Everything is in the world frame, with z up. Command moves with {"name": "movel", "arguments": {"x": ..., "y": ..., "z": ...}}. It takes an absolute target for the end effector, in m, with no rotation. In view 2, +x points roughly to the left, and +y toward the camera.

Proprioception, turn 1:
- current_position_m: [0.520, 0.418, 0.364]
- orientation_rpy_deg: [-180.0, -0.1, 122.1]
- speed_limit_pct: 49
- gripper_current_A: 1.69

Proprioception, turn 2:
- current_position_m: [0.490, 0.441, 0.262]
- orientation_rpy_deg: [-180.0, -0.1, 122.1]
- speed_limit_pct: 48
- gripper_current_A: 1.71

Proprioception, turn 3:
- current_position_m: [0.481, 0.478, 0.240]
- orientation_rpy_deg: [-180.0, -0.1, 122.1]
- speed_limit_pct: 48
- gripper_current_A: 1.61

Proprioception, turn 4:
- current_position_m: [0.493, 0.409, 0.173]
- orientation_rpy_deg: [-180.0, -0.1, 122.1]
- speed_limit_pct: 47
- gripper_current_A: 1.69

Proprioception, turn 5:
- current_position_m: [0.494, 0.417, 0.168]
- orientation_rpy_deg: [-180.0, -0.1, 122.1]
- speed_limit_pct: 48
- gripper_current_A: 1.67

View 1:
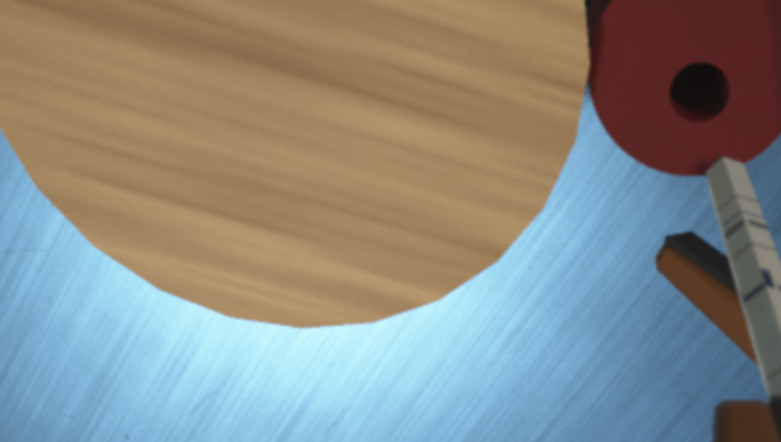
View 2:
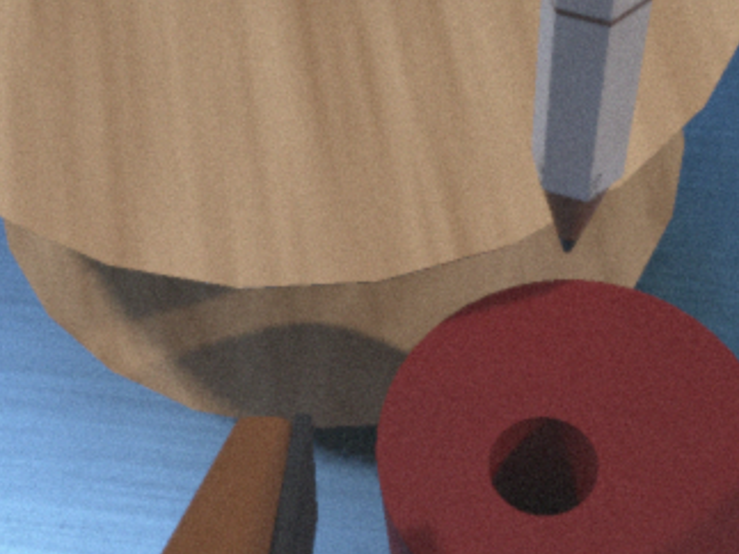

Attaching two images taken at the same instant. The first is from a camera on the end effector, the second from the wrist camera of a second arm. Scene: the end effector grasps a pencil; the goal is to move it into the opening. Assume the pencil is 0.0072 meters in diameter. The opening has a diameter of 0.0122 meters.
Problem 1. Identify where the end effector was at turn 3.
[0.481, 0.478, 0.240]
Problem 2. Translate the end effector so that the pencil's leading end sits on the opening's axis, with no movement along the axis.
{"name": "movel", "arguments": {"x": 0.494, "y": 0.417, "z": 0.168}}
